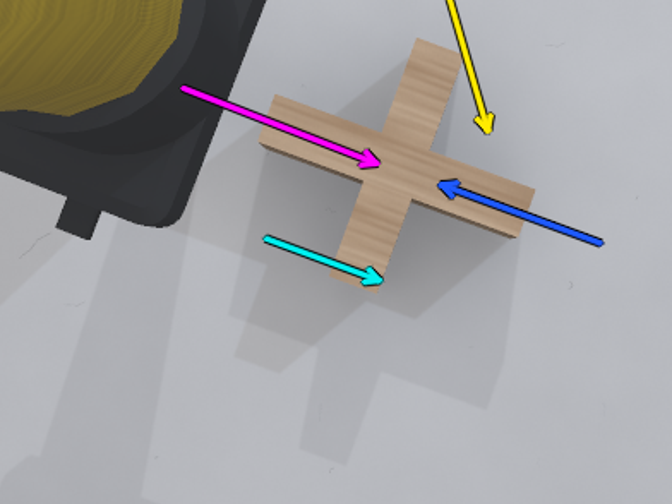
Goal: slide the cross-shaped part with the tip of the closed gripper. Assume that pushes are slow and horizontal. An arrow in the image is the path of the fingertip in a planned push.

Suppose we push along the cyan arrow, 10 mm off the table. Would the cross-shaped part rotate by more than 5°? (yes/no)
yes
